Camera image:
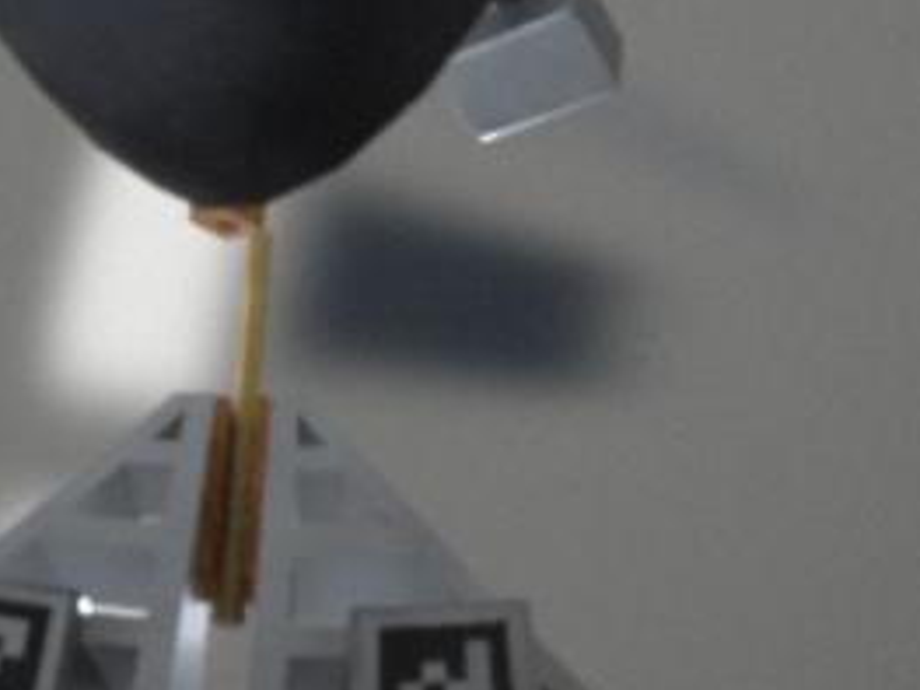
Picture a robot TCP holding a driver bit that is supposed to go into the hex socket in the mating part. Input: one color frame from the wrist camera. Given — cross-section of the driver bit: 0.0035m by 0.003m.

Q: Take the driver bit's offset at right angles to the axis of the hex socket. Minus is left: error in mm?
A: 5.7 mm
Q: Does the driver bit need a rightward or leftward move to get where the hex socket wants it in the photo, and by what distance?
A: Leftward, 5.7 mm
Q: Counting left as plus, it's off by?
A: -5.7 mm
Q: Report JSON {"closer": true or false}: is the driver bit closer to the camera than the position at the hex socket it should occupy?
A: {"closer": true}
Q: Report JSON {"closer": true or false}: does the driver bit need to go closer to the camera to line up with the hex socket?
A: {"closer": false}
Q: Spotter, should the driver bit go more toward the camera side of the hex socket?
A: No
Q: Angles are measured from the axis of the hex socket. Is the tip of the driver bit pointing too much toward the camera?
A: No
